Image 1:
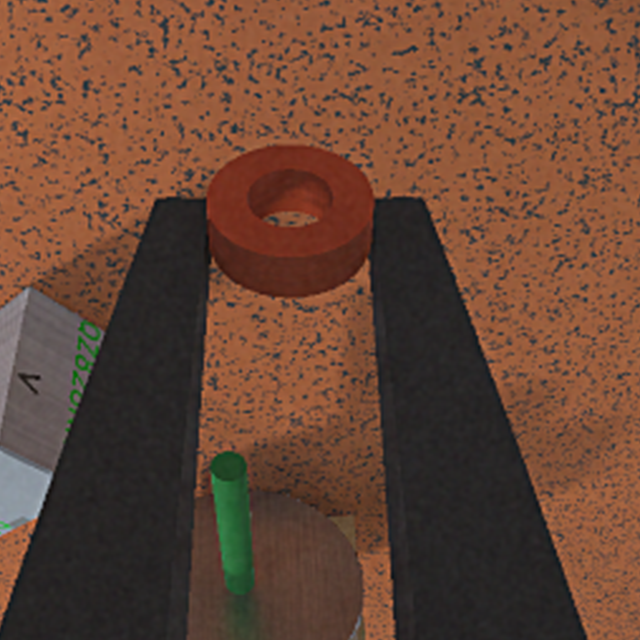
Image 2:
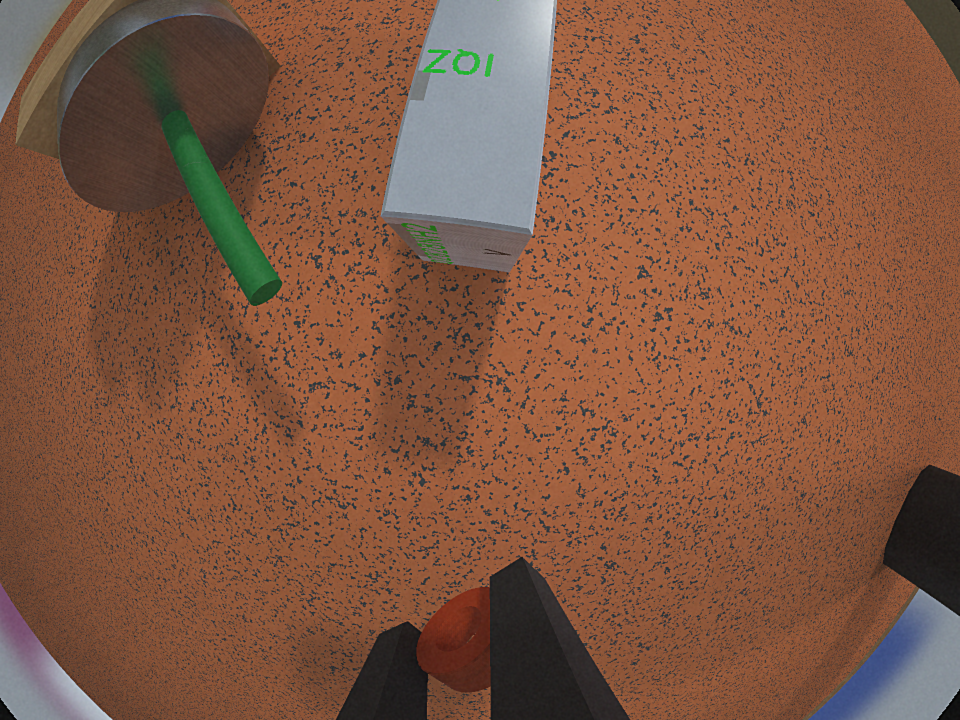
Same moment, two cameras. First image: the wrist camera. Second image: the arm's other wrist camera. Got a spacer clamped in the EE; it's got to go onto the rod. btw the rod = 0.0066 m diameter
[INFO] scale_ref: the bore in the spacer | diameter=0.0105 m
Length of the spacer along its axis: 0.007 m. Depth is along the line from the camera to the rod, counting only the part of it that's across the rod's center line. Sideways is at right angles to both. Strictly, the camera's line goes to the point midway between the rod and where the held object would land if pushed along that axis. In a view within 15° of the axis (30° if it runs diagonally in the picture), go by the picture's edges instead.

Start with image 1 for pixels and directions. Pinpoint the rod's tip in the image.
[228, 466]
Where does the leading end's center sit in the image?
[289, 239]
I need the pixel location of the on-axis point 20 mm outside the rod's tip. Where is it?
[222, 404]
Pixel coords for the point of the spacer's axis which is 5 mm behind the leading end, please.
[290, 210]
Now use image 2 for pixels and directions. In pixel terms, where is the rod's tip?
[266, 292]
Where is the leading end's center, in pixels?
[457, 628]
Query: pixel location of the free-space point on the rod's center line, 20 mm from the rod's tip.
[333, 389]
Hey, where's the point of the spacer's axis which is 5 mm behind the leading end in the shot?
[475, 641]
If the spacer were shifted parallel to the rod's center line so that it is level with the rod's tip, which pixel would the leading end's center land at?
[205, 334]
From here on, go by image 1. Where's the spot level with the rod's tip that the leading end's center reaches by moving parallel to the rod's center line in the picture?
[289, 495]
